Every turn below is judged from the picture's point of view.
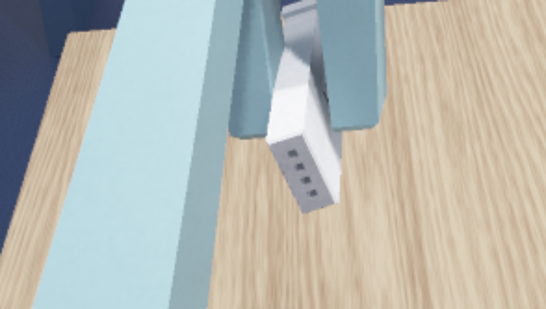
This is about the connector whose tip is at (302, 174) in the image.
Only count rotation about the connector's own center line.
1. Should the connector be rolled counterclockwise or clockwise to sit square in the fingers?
clockwise
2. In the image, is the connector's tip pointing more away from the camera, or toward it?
toward
